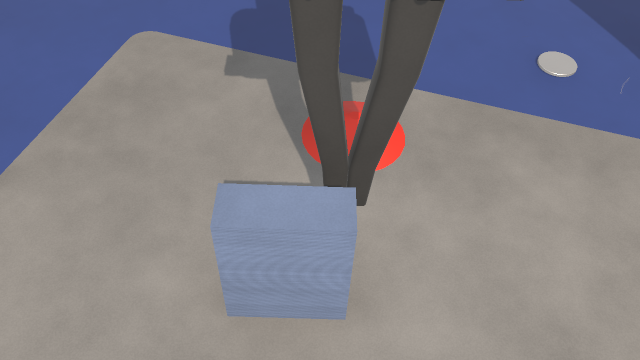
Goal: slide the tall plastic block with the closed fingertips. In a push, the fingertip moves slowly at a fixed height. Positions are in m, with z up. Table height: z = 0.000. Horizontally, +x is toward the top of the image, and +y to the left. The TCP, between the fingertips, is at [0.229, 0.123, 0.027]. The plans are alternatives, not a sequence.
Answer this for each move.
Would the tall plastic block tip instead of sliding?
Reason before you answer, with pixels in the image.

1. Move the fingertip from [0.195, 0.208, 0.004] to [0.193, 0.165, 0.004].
Center of mass: [286, 256]
Path: [151, 284] to [248, 290]
The push is 0.004 m up, and the edge of the base is 0.025 m past the center of mass.
Tipping takes table friction over about 6.2, and most tables have less.
Answer: No.

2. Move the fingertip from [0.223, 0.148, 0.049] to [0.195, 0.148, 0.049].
Center of mass: [286, 256]
Path: [290, 172] to [286, 226]
The push is 0.049 m up, and the edge of the base is 0.010 m past the center of mass.
Tipping takes table friction over about 0.2, and most tables have more.
Answer: Yes.
